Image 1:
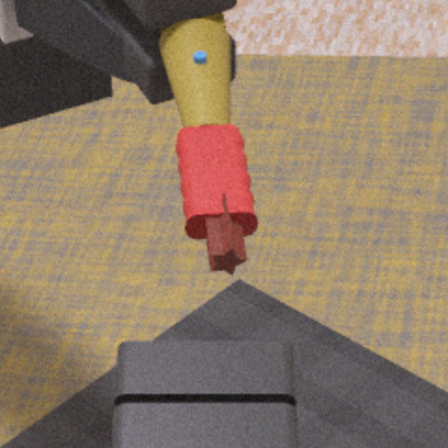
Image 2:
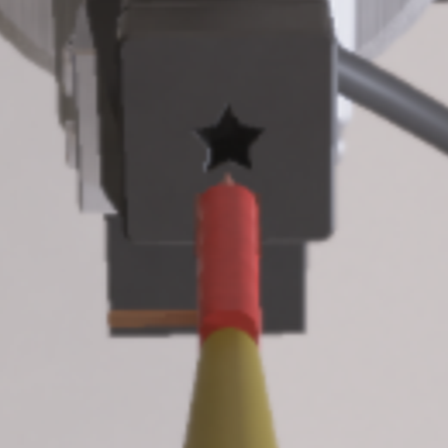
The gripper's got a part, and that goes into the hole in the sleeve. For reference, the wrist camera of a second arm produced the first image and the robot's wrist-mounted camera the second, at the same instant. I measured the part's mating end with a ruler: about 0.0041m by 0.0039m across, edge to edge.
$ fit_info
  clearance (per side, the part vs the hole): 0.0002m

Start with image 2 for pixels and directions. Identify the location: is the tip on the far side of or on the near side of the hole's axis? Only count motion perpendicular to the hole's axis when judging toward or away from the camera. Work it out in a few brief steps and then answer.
Image 2: tip at (227, 202), hole at (228, 141)
Image 1: tip at (227, 262), hole at (205, 394)
Let g be the gap along the axis, d the offset away from image 2's camera, and s the offset to the right in image 2
s ≈ -0.2 mm
In image 2 it looks 3.8 mm out along the axis: 0.32 g + 0.95 d = 3.8
In image 1 it looks 13.9 mm out along the axis: 0.75 g + 0.01 d + 0.66 s = 13.9
Solving: g = 18.7 mm, d = -2.3 mm
=> near side
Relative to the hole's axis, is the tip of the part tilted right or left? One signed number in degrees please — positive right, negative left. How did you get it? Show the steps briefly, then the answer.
Tip at (227, 202)
20 mm back along its center line: (229, 356)
If it were straight, that would be at (230, 327)
The difference has a component of 1.4 px left
At about 17.72 px/mm, that's 1.4 / 17.72 = 0.1 mm
Its rear end leans asin(0.1 / 20) = 0° that way
=> 0
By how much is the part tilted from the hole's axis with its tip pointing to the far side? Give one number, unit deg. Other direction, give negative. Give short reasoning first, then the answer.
If it were straight, the part would be seen about 20° from end-on
It's seen about 25° from end-on
Its rear end leans 25 - 20 = 5° to the far side, so its tip points to the near side
=> -5
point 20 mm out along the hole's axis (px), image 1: (205, 252)
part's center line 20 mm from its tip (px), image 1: (209, 144)
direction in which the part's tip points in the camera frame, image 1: [0.09, 0.80, -0.59]
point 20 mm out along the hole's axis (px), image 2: (230, 243)
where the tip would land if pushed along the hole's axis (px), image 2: (225, 110)
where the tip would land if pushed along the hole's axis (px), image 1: (229, 396)
